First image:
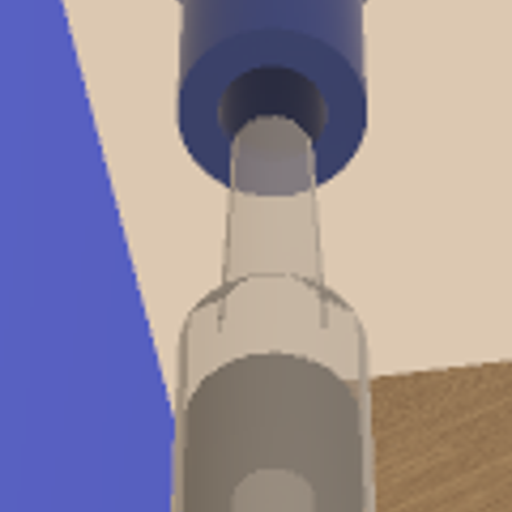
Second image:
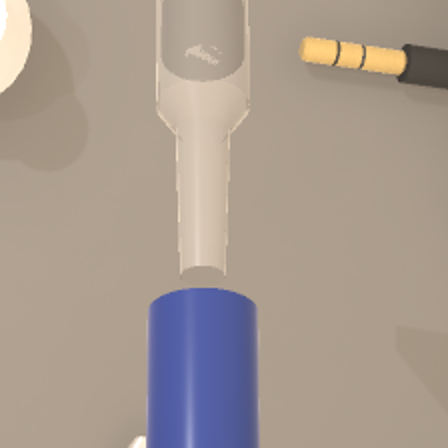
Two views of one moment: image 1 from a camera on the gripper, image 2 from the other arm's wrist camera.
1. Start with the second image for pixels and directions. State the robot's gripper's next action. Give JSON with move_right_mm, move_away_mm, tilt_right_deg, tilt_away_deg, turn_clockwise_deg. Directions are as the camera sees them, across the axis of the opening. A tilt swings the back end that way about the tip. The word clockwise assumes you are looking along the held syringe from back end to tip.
{"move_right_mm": 0.0, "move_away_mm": 0.0, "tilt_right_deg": 0, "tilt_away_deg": 0, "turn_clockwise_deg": 0}
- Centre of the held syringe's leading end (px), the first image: (272, 151)
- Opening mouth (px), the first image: (272, 114)
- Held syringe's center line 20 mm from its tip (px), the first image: (273, 358)
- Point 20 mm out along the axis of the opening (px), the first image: (272, 313)
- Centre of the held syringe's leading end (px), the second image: (202, 276)
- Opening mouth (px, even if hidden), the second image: (202, 313)
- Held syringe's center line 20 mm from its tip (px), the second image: (202, 103)
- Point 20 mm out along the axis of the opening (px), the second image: (202, 137)
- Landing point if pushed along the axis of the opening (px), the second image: (202, 313)
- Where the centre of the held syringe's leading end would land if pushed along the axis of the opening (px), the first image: (272, 114)
